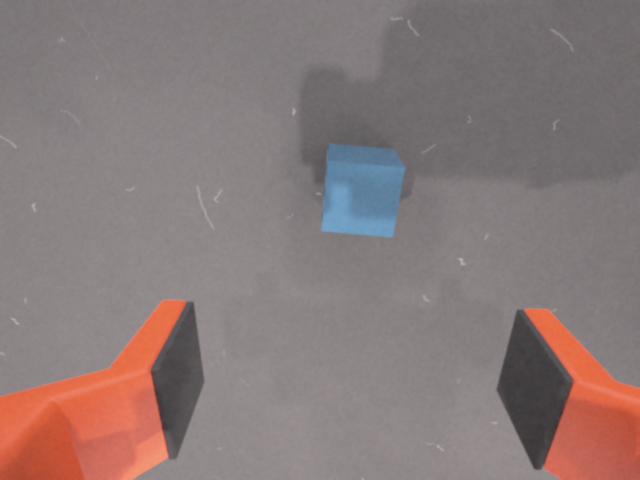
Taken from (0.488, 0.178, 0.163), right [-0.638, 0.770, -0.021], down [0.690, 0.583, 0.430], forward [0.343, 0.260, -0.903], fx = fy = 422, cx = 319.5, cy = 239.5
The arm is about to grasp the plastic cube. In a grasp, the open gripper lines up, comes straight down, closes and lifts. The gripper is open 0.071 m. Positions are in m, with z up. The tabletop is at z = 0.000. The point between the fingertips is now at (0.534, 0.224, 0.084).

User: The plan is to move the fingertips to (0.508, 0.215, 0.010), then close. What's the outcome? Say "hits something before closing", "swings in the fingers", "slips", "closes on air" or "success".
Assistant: success

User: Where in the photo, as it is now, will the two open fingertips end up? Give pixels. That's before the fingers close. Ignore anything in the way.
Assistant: (274, 156) and (468, 160)

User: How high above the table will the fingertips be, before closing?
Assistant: 0.010 m

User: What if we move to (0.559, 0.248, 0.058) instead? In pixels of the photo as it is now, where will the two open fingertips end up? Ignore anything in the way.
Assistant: (244, 375) and (462, 381)

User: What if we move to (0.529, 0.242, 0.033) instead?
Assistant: (293, 265) and (496, 270)

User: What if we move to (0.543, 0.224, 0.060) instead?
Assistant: (206, 307) and (451, 313)

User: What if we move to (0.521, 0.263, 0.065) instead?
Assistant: (358, 340) and (606, 347)

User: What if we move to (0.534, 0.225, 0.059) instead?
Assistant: (227, 287) and (474, 292)

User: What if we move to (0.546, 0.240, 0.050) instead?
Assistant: (251, 321) and (470, 326)

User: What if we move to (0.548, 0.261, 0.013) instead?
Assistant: (304, 298) and (474, 302)
